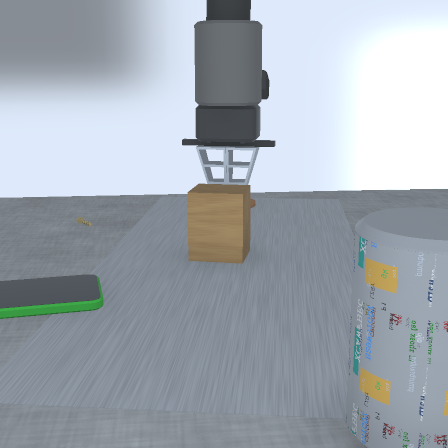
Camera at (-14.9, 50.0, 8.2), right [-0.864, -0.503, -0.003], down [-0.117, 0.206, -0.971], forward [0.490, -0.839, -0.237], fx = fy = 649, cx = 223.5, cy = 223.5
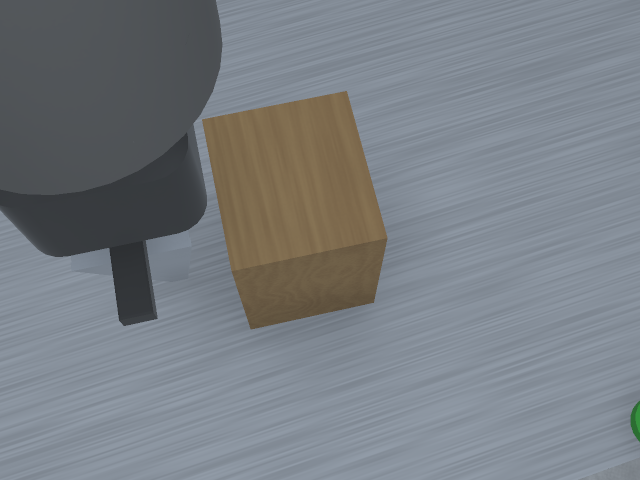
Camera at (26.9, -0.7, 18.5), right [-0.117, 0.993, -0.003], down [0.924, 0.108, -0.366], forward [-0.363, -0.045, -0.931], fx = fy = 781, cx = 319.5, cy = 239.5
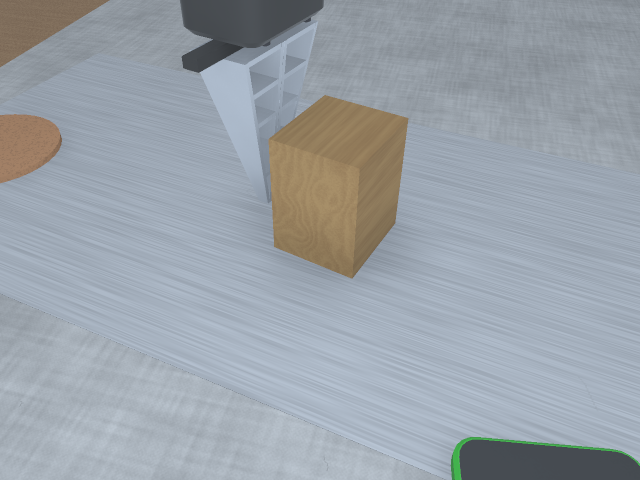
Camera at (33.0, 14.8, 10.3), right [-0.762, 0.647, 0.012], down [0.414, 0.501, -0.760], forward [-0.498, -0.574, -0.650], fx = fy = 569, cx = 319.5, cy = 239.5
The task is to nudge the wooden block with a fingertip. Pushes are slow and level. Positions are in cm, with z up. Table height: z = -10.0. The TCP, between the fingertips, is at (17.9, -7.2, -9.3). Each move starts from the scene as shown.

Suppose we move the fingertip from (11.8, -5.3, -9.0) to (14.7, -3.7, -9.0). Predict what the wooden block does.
It slides along with almost no turn.

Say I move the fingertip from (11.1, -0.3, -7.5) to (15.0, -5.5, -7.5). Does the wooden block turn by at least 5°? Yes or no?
Yes

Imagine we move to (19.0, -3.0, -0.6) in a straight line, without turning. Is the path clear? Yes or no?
No

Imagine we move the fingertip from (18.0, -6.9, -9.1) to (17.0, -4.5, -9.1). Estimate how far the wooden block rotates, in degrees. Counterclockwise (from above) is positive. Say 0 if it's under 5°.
0

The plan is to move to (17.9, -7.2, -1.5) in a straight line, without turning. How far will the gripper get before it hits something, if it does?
All the way

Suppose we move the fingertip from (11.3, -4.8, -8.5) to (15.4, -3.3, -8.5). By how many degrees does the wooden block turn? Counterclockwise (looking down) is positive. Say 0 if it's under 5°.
0

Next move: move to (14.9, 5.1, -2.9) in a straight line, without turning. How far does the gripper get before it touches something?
About 1.5 cm

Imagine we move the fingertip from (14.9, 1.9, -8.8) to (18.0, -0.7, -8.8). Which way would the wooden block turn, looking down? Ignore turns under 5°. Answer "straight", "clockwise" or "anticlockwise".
clockwise

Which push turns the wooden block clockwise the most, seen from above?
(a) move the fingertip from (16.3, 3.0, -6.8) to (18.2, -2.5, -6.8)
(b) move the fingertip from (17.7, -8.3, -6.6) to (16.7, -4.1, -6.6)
(a)

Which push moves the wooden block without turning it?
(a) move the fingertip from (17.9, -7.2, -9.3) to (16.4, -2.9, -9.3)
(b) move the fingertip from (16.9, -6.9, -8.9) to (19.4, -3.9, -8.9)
(a)

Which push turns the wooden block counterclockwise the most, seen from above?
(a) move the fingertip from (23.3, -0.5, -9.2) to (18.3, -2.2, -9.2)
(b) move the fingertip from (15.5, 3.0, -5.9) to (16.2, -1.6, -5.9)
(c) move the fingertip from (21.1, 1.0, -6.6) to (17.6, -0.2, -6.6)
(c)
